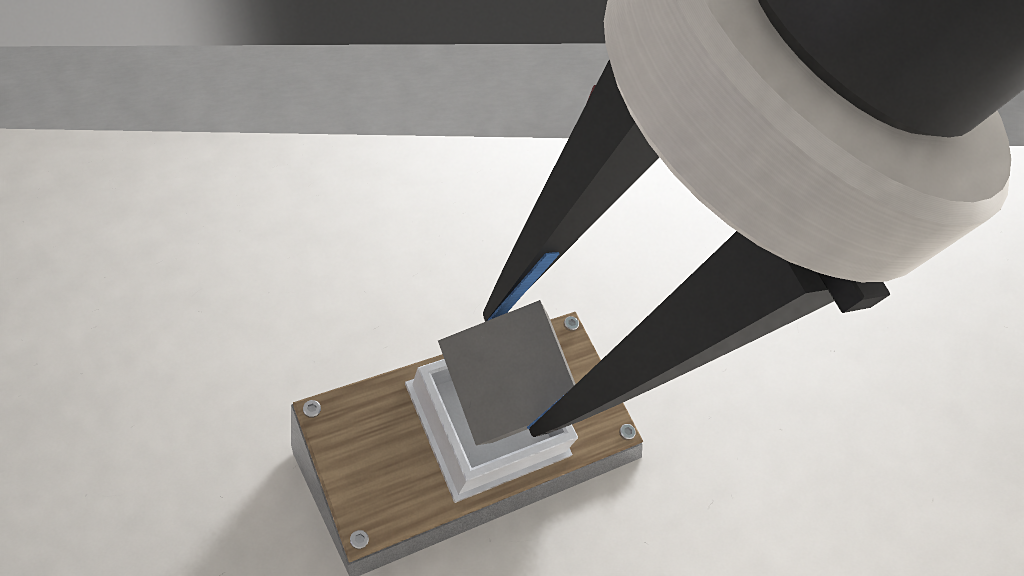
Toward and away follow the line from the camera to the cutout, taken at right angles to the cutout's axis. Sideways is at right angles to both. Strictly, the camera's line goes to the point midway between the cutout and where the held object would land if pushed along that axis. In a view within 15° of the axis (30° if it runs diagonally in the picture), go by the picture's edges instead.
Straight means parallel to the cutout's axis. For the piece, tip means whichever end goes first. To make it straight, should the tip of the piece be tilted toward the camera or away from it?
The tip should be tilted 28° toward the camera.
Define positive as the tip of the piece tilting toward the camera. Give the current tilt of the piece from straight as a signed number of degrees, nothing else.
-28
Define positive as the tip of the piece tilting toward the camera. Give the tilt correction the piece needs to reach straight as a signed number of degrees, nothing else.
28
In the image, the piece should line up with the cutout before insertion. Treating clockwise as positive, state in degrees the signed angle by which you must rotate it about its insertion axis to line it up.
-3°
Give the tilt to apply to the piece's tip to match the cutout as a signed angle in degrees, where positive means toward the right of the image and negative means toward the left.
-7°
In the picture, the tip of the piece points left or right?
right
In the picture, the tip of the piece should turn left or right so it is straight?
left
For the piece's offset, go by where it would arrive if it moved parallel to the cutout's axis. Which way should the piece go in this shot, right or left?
It should go left.
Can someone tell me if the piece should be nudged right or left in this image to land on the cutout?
It should be nudged left.
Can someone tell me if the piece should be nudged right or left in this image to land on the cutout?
It should be nudged left.
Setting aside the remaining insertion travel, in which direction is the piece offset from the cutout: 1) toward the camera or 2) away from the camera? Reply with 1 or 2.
2
